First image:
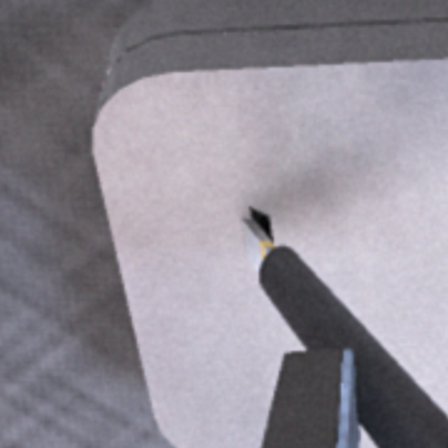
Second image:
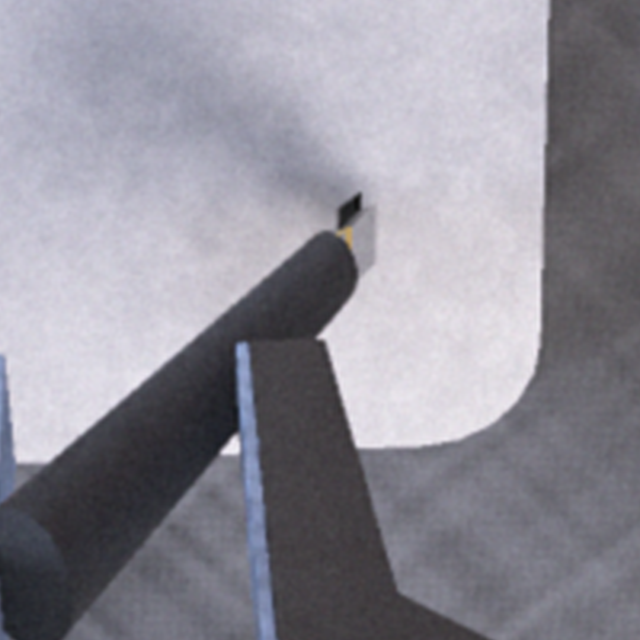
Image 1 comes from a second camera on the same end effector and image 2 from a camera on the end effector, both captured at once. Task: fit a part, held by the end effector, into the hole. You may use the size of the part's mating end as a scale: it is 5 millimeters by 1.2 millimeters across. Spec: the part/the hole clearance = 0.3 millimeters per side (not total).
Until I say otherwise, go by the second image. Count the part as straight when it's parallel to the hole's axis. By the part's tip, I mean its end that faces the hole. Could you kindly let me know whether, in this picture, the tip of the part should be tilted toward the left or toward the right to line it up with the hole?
The tip should be tilted toward the left.
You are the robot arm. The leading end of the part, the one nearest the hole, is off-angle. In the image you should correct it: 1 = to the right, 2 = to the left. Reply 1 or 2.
2
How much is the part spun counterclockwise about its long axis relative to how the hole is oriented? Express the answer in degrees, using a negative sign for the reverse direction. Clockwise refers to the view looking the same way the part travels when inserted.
0
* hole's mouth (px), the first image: (262,229)
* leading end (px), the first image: (248,233)
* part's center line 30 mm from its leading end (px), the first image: (414,436)
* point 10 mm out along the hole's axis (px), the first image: (255,306)
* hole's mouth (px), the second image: (350,228)
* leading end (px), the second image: (368,231)
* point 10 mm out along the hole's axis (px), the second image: (364,294)
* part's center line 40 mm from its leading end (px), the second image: (81,520)
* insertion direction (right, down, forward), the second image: [0.01, -0.39, 0.92]
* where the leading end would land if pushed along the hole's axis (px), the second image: (367,228)
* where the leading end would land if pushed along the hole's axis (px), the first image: (248,230)
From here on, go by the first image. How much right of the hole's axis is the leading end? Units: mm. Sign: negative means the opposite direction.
-1.3
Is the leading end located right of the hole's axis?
no
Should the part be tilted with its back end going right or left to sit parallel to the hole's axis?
left
